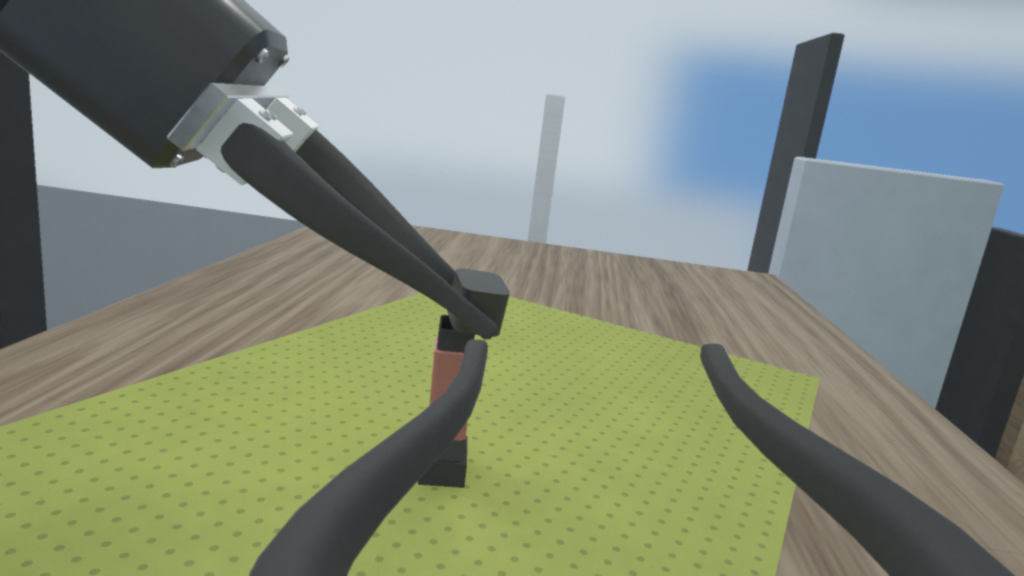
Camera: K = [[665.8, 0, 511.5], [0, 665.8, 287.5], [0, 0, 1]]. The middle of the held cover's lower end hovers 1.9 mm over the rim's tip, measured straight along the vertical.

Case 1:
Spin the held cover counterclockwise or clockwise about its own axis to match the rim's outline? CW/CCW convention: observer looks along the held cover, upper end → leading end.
clockwise

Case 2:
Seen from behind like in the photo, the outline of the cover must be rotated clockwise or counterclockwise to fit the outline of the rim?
clockwise

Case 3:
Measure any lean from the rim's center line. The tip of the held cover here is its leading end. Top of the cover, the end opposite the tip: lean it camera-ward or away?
Away

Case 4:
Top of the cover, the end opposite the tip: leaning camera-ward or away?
Camera-ward

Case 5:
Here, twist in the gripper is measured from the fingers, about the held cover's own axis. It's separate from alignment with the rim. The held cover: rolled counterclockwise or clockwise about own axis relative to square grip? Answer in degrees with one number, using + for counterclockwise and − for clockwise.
7.4

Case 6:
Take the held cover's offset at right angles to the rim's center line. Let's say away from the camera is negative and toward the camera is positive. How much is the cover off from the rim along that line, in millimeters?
+3 mm

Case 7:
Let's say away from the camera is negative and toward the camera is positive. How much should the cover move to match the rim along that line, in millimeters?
-3 mm
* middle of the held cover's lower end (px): x=472, y=322
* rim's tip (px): x=457, y=323
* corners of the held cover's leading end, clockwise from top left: x=445, y=307, x=489, y=313, x=501, y=338, x=454, y=332
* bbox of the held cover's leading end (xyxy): [445, 307, 501, 338]
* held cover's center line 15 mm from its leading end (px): x=480, y=287
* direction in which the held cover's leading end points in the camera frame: [-0.23, 0.92, 0.32]
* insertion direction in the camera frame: [-0.12, 0.96, 0.26]
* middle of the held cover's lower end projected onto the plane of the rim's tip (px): x=472, y=326
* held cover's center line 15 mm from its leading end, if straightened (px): x=476, y=286
